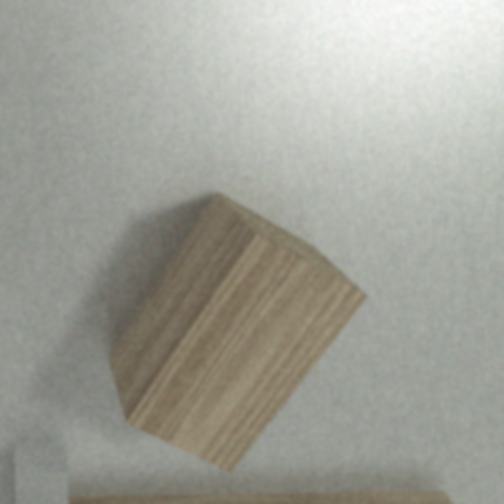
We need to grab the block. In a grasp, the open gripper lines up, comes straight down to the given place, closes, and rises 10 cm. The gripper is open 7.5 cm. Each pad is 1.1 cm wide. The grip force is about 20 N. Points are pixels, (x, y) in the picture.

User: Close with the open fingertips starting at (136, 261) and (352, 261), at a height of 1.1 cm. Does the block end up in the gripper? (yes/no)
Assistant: yes
